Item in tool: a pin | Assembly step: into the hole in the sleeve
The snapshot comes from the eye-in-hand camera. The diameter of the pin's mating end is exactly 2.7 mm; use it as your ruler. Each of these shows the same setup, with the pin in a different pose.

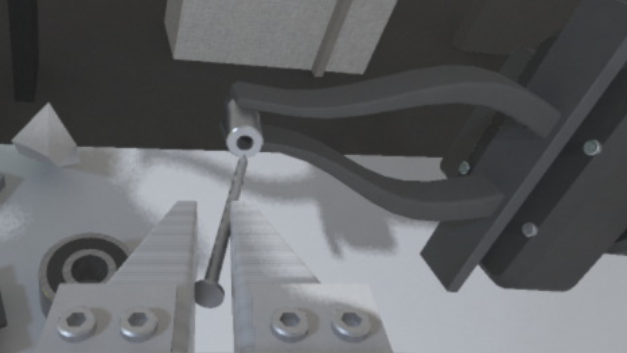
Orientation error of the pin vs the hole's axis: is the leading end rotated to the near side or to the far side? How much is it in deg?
3° to the far side
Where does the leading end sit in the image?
(244, 155)
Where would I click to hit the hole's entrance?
(244, 142)
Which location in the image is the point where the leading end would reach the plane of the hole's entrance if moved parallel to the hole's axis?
(243, 143)
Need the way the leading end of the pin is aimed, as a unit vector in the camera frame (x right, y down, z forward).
[0.18, -0.50, 0.85]

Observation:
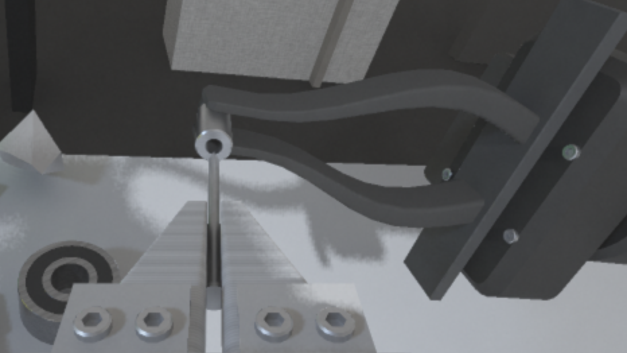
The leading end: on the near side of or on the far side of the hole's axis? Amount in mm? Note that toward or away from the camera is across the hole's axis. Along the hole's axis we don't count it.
0.0 mm
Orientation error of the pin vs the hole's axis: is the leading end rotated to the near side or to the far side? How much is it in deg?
0°
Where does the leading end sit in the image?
(213, 152)
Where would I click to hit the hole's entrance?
(213, 146)
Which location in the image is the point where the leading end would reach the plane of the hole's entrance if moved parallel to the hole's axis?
(213, 146)
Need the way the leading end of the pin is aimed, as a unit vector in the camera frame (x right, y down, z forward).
[0.00, -0.52, 0.85]

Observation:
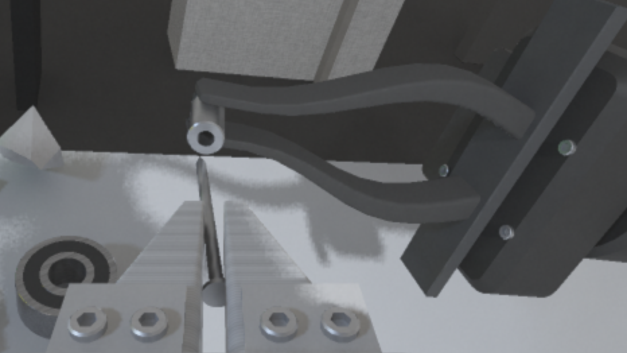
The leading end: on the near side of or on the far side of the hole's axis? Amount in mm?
3.1 mm to the far side
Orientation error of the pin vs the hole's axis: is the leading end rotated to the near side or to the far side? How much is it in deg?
3° to the far side
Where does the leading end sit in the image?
(199, 157)
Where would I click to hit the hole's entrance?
(205, 138)
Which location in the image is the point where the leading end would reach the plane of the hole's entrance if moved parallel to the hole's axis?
(200, 148)
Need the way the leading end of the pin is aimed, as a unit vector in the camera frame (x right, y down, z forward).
[-0.09, -0.49, 0.87]

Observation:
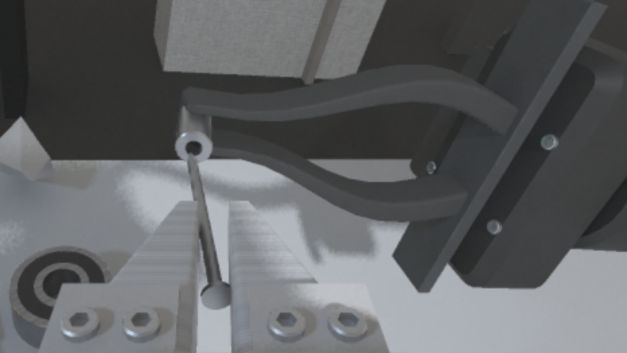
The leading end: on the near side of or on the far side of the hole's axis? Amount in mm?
0.9 mm to the near side
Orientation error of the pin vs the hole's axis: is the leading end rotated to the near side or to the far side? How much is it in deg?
0°
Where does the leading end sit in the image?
(190, 153)
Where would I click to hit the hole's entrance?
(193, 148)
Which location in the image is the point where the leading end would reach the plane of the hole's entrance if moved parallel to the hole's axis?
(190, 145)
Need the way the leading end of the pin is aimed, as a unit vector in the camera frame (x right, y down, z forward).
[-0.13, -0.52, 0.85]

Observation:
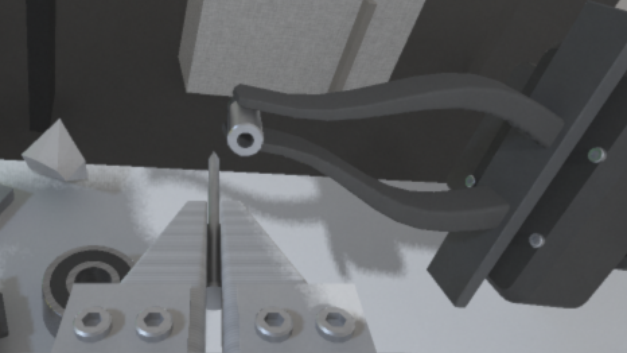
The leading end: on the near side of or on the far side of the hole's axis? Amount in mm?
0.4 mm to the near side
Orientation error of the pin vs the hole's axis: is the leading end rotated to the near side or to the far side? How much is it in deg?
3° to the near side
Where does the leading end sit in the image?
(213, 152)
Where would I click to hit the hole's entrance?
(245, 140)
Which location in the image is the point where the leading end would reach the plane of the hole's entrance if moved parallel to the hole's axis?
(214, 139)
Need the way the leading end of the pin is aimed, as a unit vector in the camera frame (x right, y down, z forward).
[0.00, -0.52, 0.85]

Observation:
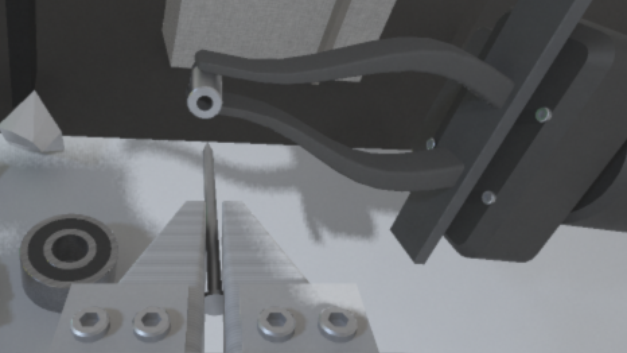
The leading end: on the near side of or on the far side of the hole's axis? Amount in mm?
3.1 mm to the far side
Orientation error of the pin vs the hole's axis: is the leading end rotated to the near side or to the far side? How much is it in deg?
5° to the near side
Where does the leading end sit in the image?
(207, 143)
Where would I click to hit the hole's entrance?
(204, 103)
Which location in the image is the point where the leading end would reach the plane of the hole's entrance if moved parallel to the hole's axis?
(208, 113)
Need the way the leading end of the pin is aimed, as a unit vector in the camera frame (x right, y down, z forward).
[-0.04, -0.60, 0.80]

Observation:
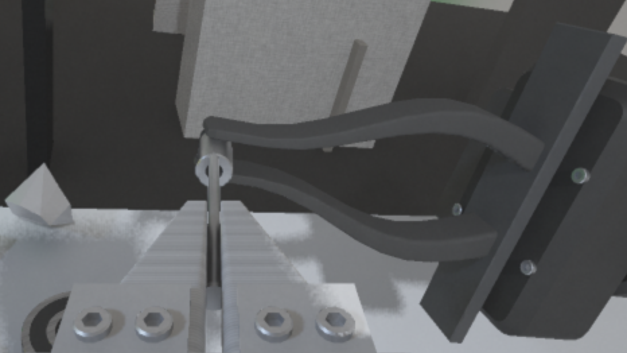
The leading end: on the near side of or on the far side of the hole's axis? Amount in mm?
5.8 mm to the near side
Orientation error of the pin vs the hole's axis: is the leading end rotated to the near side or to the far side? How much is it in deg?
8° to the near side
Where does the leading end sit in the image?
(213, 152)
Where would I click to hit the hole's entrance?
(214, 171)
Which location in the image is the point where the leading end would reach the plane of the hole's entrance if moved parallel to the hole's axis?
(213, 151)
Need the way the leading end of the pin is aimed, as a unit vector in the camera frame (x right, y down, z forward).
[0.00, -0.52, 0.85]

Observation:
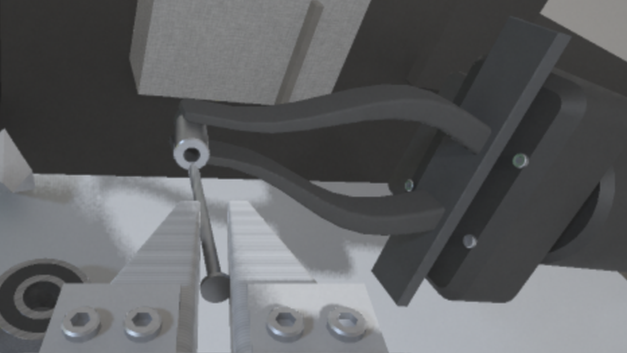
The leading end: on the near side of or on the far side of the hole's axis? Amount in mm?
1.3 mm to the near side
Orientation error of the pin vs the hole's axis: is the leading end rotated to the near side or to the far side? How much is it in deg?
3° to the far side
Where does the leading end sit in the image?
(192, 163)
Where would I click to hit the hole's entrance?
(191, 155)
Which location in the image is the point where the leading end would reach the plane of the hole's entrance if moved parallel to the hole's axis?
(191, 150)
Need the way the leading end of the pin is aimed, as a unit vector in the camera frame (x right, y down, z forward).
[-0.12, -0.43, 0.89]
